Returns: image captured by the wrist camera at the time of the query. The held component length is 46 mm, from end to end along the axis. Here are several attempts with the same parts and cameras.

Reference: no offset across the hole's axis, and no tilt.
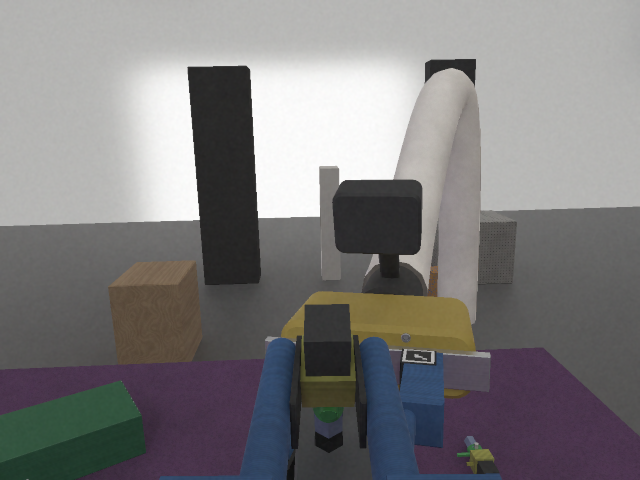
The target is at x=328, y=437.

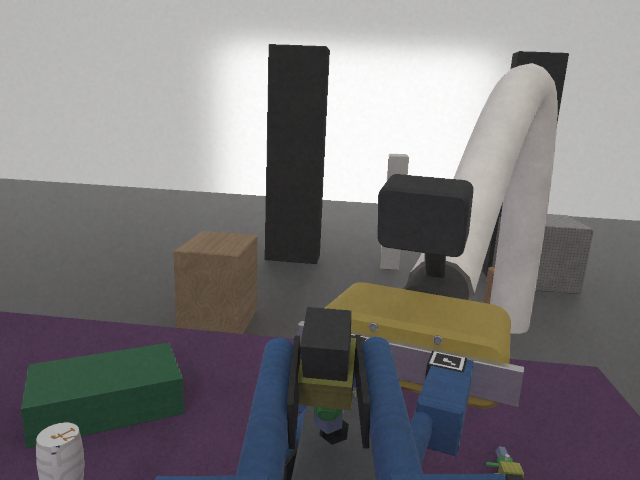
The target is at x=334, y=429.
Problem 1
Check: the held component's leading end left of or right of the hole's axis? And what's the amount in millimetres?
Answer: 1 mm left
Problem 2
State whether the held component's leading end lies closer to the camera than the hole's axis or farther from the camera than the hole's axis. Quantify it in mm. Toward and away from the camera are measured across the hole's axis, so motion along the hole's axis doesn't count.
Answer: 1 mm closer
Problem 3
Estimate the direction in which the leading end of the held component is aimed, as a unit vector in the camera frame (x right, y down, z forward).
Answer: [0.03, 0.72, 0.69]
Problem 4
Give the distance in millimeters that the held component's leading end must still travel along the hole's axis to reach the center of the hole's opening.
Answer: 8 mm

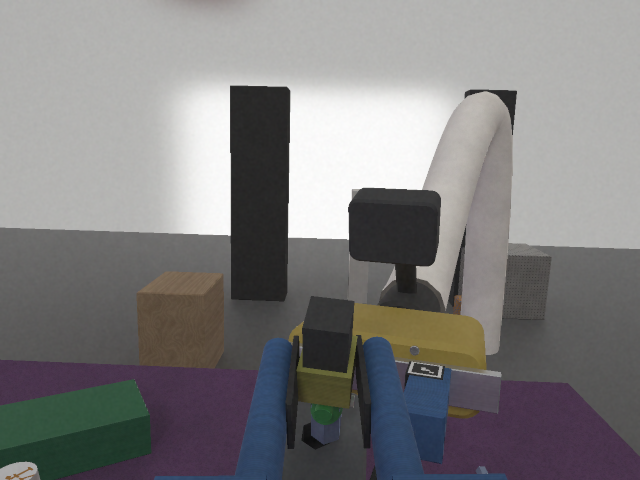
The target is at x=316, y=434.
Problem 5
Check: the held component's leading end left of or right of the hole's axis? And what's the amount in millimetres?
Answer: 3 mm right
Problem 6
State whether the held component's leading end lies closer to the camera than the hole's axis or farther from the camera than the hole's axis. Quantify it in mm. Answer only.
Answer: 1 mm closer
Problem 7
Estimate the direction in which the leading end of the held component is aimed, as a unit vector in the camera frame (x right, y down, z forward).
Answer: [-0.01, 0.83, 0.56]
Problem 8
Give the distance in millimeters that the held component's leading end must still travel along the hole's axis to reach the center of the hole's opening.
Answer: 3 mm

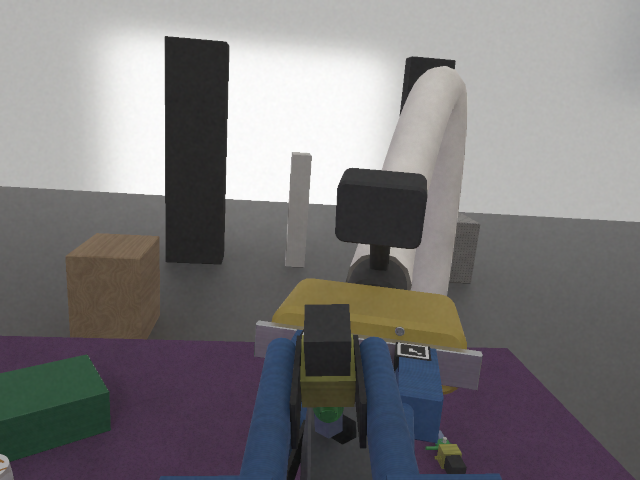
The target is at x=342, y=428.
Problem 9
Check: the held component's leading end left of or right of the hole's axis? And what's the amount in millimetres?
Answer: 4 mm left
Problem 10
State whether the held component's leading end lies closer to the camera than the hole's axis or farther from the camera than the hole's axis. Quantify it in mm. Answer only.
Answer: 1 mm closer
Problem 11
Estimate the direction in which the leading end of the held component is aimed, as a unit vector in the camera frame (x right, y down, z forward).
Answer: [0.02, 0.77, 0.64]
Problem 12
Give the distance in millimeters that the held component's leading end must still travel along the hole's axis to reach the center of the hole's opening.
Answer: 2 mm

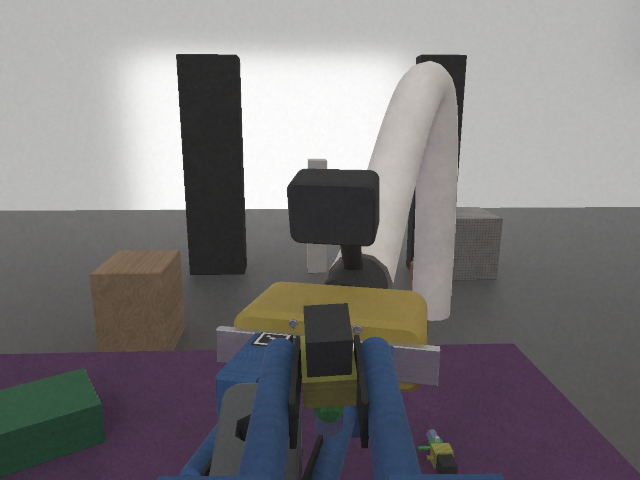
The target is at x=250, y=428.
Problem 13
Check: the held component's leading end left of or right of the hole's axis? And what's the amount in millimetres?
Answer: 23 mm right
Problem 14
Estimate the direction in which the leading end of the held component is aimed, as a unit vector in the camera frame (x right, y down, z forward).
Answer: [0.02, 0.77, 0.64]
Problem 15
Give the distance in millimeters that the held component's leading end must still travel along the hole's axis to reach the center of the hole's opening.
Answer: 2 mm

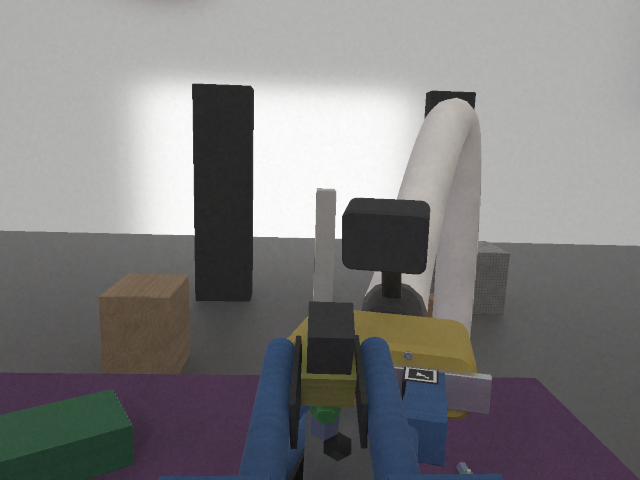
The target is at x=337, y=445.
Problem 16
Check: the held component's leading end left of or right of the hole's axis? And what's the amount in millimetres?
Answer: 5 mm left
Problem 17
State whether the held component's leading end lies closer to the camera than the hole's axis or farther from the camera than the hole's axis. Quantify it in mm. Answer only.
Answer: 1 mm closer
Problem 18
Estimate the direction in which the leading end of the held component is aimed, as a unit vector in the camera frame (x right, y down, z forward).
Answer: [-0.03, 0.79, 0.61]
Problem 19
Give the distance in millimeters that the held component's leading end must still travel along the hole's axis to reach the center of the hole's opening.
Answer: 10 mm

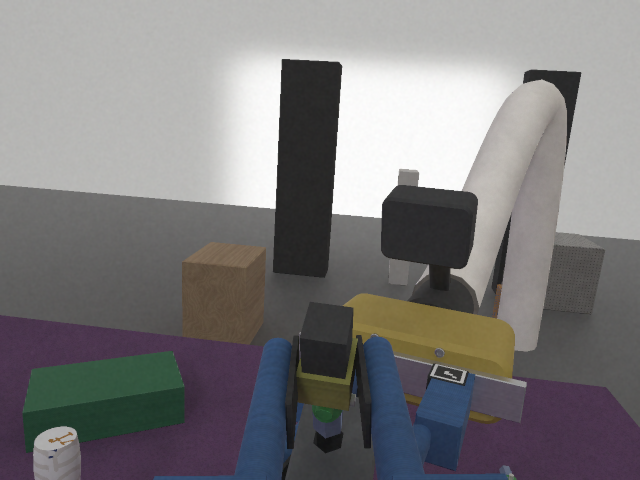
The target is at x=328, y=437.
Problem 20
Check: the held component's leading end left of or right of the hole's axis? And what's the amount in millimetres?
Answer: 0 mm
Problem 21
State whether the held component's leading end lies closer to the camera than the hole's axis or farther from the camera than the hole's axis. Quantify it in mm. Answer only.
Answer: 0 mm
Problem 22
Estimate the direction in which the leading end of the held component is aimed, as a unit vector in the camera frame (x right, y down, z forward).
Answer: [0.02, 0.77, 0.64]
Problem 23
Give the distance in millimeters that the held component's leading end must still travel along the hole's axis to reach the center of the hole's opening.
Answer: 8 mm

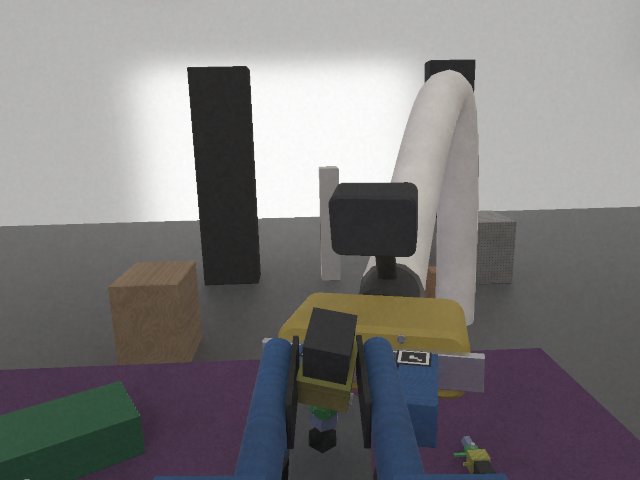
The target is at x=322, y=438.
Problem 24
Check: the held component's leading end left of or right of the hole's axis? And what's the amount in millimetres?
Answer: 1 mm right
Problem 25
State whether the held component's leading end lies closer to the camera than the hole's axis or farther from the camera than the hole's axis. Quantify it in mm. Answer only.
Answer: 1 mm farther
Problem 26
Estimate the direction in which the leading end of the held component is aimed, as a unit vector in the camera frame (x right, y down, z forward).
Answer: [-0.03, 0.70, 0.71]
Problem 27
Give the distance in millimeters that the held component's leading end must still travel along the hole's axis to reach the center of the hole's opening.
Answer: 9 mm
